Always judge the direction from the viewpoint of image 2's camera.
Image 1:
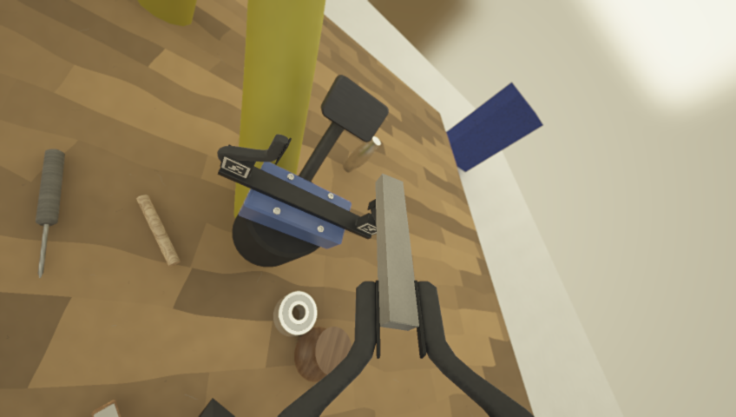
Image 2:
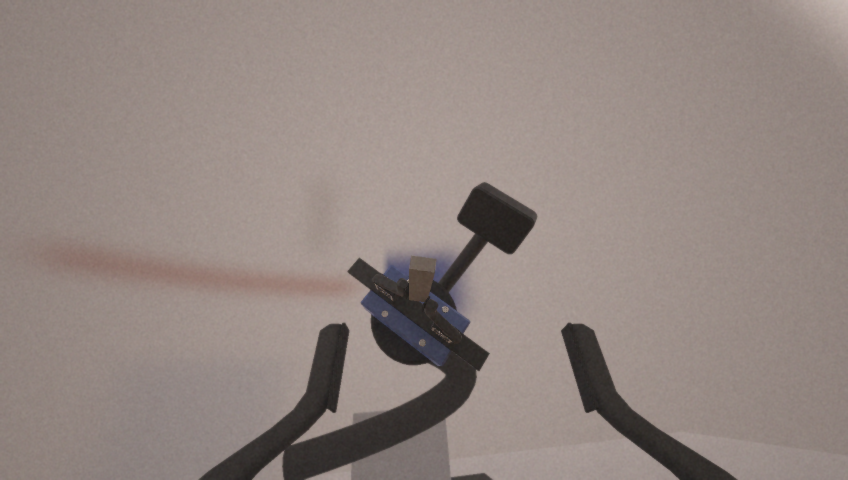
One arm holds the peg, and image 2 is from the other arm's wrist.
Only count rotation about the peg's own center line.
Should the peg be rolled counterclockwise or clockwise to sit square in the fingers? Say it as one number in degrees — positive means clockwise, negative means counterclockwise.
+28
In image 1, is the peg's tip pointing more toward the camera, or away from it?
away
